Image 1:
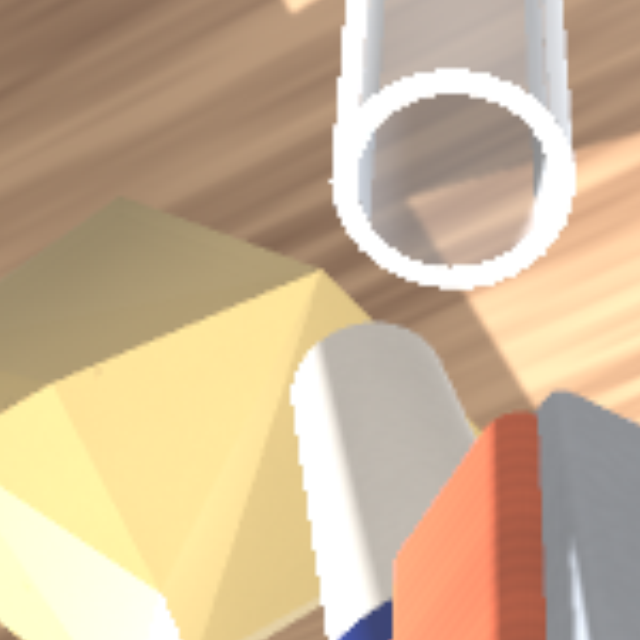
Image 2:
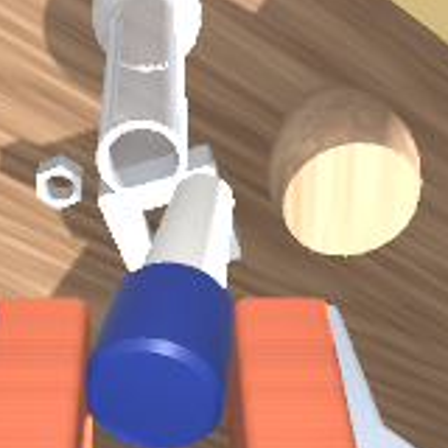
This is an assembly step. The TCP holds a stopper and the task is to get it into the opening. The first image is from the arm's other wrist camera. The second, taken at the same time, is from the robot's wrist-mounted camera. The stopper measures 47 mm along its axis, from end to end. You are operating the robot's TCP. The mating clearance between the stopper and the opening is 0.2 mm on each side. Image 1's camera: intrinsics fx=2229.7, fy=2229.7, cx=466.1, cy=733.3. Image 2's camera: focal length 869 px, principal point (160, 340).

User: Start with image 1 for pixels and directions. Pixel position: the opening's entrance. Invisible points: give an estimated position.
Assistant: (453, 183)
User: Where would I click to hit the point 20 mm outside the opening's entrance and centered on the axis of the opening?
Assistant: (451, 375)
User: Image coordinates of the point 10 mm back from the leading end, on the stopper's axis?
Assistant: (396, 482)
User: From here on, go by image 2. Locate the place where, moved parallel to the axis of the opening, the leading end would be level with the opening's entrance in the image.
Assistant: (200, 163)
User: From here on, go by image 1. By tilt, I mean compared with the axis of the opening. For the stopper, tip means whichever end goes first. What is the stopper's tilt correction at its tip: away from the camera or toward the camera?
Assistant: The tip needs 5° toward the camera.
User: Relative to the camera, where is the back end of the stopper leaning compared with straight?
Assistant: Toward the camera
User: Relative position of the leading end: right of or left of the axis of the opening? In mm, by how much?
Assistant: Left, 4.5 mm
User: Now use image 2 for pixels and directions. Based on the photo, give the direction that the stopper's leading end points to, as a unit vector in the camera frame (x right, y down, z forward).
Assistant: [0.16, -0.59, 0.79]
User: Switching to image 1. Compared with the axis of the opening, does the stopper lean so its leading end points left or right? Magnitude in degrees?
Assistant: Left, 10°
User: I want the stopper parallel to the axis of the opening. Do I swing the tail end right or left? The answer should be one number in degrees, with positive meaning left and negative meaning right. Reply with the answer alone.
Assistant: +10
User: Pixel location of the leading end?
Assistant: (369, 391)
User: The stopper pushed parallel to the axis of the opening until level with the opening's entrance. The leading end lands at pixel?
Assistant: (374, 296)
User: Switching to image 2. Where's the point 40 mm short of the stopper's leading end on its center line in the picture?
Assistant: (160, 364)
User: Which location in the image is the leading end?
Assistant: (203, 200)
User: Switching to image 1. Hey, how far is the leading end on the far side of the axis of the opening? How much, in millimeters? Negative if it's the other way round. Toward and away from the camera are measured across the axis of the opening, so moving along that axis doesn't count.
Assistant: +8.0
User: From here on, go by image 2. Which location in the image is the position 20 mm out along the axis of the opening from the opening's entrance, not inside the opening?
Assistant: (140, 237)
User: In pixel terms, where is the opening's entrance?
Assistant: (142, 161)
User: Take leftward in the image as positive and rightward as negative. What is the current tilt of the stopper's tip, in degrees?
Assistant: -9°
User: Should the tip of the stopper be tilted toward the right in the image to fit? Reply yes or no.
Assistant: no
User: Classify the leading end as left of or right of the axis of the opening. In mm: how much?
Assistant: Right, 9.2 mm
